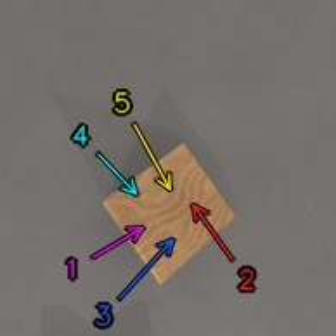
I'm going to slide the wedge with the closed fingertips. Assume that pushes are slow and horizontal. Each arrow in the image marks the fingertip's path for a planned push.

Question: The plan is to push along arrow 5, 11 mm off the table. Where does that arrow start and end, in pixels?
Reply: From (134, 124) to (169, 189)

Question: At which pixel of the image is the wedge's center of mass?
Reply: (160, 217)

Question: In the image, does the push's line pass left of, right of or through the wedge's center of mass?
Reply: Right of it

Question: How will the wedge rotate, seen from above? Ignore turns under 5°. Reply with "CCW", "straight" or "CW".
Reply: CW
